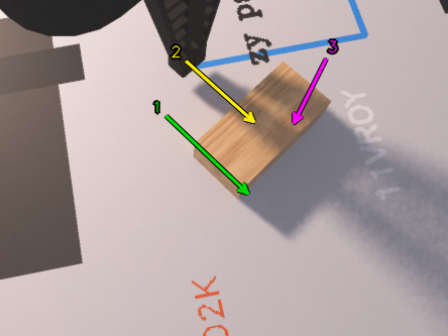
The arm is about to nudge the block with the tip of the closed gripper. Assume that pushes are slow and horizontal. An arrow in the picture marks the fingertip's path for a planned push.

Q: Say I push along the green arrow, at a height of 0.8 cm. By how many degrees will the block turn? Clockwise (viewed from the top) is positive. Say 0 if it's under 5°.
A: -49
